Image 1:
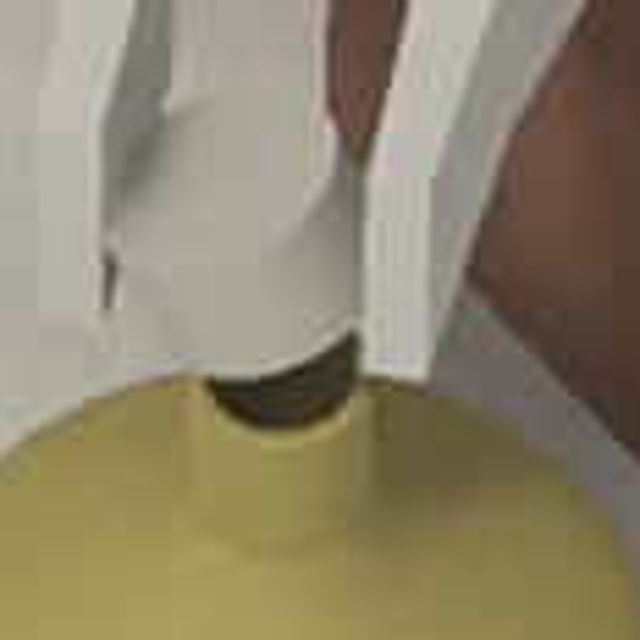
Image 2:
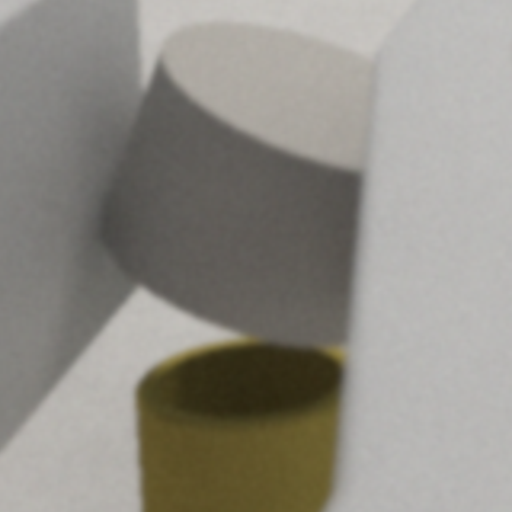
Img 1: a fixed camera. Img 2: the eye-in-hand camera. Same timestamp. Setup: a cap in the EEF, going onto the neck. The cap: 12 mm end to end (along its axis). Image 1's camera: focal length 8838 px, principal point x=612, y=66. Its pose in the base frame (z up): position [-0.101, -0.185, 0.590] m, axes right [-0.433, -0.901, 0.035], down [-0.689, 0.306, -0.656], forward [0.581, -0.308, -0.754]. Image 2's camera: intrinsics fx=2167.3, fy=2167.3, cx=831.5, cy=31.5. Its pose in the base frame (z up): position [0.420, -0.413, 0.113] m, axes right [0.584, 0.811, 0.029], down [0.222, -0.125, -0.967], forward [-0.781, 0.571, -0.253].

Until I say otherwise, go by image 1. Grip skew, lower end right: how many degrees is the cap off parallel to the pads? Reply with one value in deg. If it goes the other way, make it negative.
22
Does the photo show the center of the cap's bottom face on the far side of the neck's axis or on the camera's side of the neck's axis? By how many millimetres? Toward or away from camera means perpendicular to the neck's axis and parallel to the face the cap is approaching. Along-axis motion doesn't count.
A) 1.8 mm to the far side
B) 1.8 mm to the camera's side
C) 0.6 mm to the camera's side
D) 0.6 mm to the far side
A
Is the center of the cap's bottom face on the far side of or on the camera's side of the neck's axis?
far side
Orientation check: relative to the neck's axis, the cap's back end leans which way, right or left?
left
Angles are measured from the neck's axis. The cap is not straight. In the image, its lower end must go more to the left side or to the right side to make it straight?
left
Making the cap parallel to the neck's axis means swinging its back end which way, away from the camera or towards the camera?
towards
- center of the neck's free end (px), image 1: x=279, y=372
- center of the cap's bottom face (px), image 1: x=273, y=285
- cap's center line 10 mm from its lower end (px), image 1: x=227, y=198
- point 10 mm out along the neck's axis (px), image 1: x=280, y=290
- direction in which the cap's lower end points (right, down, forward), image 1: [0.33, 0.68, 0.65]
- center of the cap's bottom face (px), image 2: x=253, y=264
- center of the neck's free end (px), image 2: x=251, y=378
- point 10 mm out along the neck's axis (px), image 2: x=245, y=232
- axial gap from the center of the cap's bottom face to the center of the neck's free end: 8.5 mm
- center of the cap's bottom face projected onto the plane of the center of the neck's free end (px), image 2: x=258, y=388
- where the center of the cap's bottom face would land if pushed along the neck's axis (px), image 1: x=273, y=354
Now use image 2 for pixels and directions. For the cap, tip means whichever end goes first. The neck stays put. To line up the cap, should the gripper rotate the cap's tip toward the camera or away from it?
Rotate the tip 7° toward the camera.
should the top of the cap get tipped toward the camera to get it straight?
no
